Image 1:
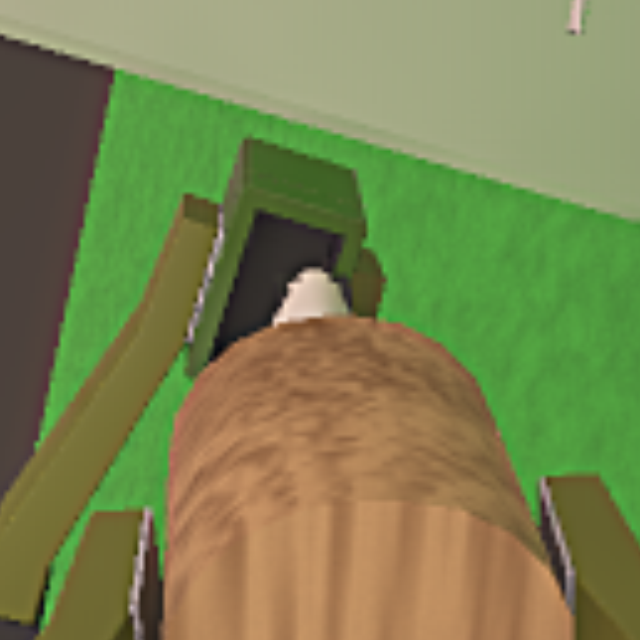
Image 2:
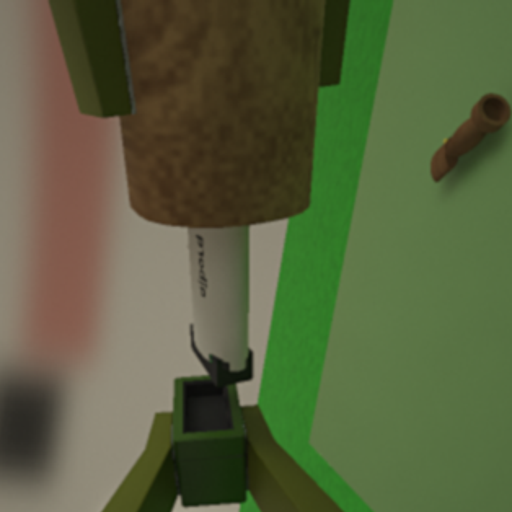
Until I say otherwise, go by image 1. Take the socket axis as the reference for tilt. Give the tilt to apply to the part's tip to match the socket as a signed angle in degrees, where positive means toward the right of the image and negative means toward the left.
+1.6°
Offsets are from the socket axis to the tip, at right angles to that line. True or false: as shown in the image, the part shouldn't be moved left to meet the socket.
False
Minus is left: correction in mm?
-4.9 mm
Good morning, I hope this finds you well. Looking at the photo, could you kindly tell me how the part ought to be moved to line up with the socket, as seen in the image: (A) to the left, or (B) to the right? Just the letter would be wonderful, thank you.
A
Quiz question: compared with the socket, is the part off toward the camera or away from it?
Away from it
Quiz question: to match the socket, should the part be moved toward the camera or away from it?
Toward it
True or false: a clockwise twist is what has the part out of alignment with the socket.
False
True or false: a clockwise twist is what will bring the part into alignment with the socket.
True
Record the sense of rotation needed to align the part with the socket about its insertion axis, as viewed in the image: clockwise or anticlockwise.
clockwise
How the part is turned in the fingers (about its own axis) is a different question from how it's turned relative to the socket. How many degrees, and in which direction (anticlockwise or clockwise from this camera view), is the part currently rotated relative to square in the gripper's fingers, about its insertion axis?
6.6°, clockwise
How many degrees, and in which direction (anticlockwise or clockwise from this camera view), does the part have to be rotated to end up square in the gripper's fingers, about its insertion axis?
6.6°, anticlockwise
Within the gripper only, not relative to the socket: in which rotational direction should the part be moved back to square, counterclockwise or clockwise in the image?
Counterclockwise
